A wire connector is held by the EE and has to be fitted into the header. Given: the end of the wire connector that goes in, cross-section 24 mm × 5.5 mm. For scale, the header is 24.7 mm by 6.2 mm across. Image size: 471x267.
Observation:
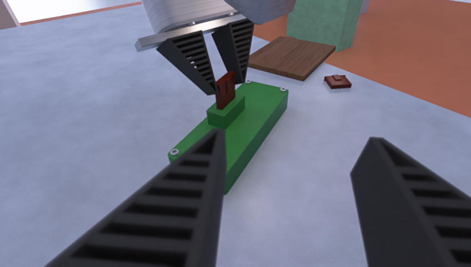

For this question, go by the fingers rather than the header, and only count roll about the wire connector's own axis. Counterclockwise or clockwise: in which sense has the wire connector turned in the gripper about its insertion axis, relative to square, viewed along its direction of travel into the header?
Counterclockwise
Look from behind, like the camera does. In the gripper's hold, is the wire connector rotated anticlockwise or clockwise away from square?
It's rotated anticlockwise by 24 degrees.
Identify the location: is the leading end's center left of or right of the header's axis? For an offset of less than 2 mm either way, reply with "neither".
neither
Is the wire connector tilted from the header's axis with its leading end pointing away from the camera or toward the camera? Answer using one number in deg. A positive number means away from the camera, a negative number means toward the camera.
0
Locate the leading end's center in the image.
(226, 101)
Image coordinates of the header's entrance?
(226, 102)
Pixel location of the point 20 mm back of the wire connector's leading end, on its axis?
(224, 80)
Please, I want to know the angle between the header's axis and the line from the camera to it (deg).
58 deg
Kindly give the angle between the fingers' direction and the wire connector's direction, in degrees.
28 deg
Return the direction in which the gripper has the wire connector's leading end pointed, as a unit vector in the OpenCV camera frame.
[0.04, 0.77, 0.63]
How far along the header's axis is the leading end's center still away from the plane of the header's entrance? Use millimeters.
0.5 mm
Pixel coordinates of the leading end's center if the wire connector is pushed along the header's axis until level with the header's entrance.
(226, 102)
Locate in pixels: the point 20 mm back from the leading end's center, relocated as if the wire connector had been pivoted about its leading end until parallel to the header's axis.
(224, 80)
